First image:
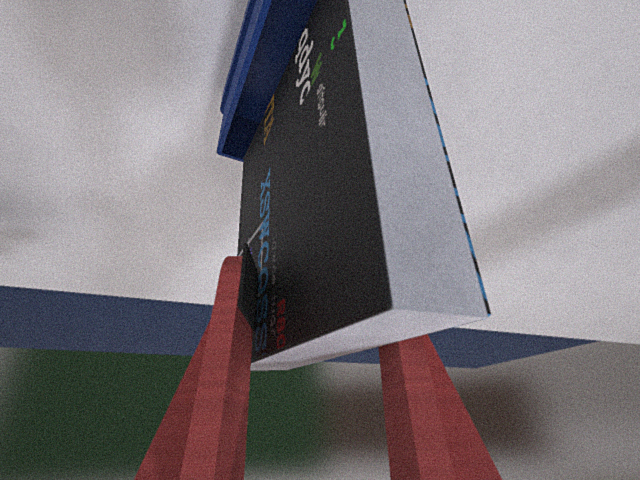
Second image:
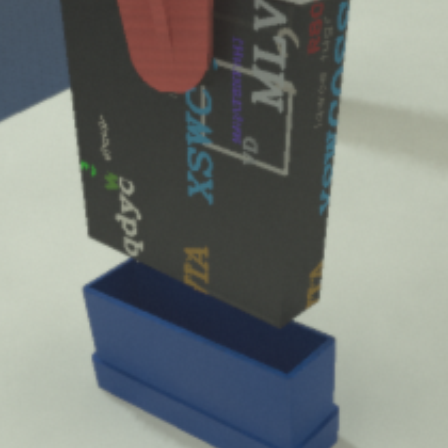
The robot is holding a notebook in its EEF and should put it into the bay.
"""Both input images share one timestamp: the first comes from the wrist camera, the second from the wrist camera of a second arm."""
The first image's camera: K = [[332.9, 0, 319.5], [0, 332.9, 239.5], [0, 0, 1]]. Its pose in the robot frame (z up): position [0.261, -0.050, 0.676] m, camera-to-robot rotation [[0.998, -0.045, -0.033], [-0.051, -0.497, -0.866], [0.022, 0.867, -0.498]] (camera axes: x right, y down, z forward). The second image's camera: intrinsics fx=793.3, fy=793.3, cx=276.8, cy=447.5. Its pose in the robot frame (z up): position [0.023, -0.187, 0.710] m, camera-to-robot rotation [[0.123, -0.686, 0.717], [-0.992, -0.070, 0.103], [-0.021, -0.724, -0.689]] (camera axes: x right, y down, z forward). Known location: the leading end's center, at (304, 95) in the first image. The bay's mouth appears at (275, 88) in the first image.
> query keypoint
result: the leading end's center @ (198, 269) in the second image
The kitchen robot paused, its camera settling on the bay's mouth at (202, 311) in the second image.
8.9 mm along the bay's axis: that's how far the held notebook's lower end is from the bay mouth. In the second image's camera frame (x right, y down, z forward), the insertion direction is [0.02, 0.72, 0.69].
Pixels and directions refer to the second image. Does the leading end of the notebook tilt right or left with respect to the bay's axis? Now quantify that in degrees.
left, 4.3 deg
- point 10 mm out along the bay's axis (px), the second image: (200, 285)
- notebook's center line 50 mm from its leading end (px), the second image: (196, 119)
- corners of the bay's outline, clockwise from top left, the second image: (88, 286), (132, 259), (329, 338), (287, 374)
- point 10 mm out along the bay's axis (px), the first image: (273, 105)
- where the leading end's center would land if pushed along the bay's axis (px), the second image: (201, 291)

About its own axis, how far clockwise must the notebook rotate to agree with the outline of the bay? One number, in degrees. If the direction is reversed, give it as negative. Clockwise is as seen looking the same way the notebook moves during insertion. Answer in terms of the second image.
-0.9

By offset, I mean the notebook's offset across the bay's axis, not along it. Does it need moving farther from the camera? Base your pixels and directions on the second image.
No.
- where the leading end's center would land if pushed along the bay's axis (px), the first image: (304, 79)

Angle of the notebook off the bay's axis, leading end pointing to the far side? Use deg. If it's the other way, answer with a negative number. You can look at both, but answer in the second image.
-0.2

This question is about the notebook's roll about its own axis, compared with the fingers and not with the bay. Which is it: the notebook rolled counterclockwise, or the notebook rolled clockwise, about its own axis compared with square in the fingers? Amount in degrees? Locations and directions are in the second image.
clockwise, 26.9 deg
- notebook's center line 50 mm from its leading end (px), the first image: (309, 213)
